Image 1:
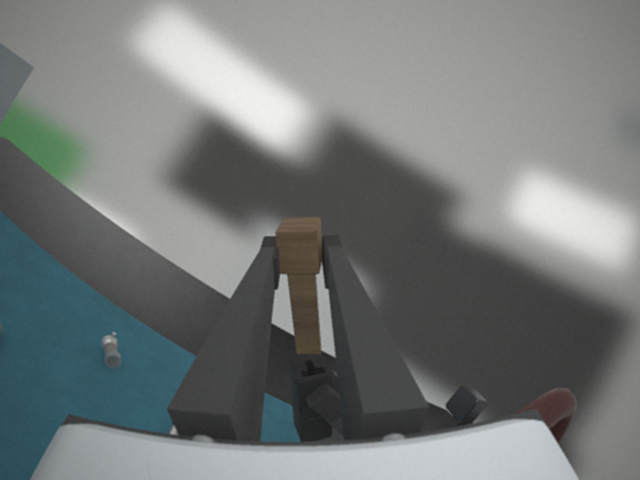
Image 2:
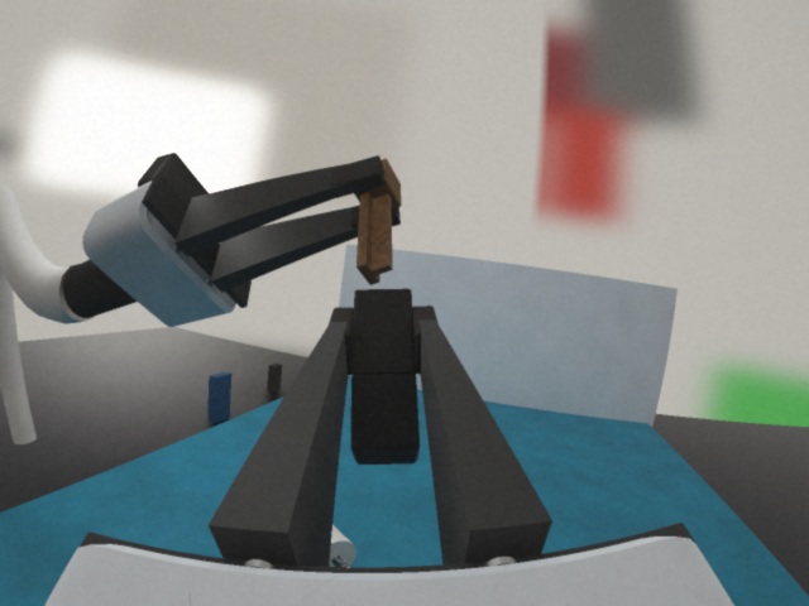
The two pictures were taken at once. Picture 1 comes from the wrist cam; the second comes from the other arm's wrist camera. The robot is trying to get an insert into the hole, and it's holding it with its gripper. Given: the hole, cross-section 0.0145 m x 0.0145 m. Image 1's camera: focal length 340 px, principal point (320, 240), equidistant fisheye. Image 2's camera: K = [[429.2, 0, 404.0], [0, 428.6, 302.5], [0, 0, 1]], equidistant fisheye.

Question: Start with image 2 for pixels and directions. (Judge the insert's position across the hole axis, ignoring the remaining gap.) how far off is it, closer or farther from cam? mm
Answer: farther, 1 mm
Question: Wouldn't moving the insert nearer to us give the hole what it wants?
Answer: Yes
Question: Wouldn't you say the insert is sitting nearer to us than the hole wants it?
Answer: No
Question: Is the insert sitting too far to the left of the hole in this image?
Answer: Yes
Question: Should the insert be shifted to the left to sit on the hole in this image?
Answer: No
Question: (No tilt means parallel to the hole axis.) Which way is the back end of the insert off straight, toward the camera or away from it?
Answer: Away from the camera, by 3.5°.
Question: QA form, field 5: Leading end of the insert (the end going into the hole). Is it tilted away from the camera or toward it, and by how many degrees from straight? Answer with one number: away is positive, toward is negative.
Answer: -3.5°
